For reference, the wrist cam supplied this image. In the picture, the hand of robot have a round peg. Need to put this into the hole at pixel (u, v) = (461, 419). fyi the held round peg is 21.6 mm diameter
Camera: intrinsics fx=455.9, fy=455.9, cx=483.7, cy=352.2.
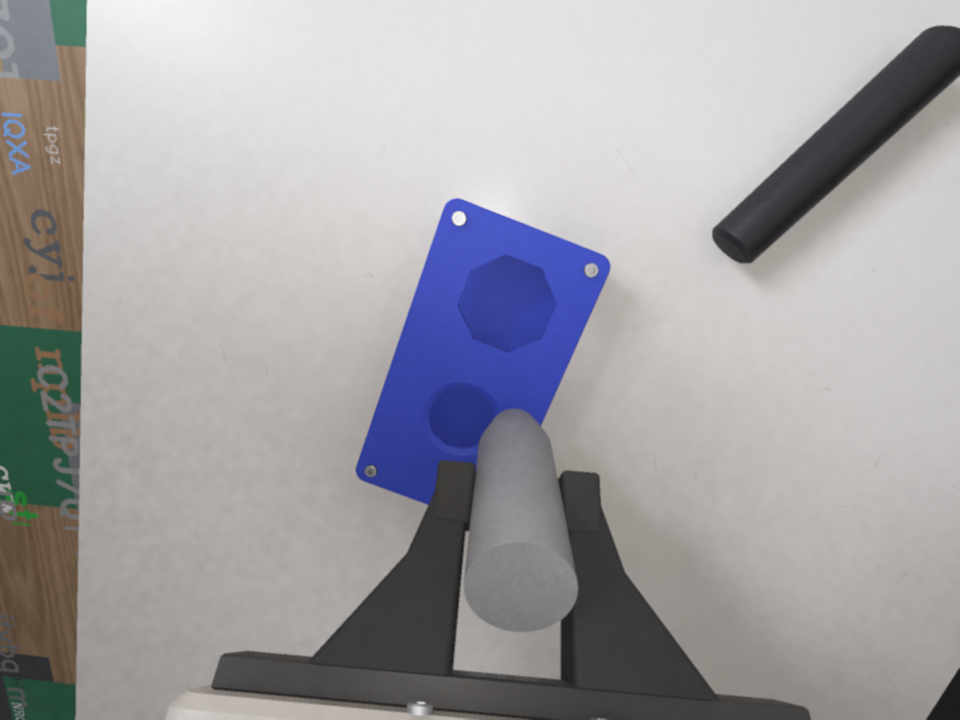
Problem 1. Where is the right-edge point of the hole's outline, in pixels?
[494, 424]

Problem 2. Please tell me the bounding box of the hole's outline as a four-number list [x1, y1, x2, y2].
[428, 388, 494, 450]

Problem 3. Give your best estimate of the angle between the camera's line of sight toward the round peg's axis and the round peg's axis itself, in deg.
28 deg

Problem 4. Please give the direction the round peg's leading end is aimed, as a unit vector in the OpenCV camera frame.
[0.04, -0.31, 0.95]

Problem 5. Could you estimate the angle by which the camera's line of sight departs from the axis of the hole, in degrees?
23 deg

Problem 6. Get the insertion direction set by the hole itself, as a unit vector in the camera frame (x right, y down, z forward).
[0.06, -0.24, 0.97]

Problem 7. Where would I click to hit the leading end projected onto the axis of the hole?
[460, 422]

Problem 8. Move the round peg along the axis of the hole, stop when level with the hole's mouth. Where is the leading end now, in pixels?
[514, 426]

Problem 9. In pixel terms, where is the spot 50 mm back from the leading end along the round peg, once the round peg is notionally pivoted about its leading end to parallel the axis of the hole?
[515, 524]

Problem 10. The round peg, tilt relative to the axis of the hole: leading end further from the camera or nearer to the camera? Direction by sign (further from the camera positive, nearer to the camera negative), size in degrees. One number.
-4

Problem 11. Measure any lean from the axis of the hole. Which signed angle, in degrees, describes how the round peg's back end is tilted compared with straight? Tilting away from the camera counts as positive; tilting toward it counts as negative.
+4°

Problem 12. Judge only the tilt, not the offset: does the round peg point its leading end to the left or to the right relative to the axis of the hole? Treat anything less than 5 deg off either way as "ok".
ok

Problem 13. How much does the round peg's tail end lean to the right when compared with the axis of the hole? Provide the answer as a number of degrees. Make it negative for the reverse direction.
+1

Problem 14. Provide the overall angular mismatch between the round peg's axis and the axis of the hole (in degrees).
4 deg
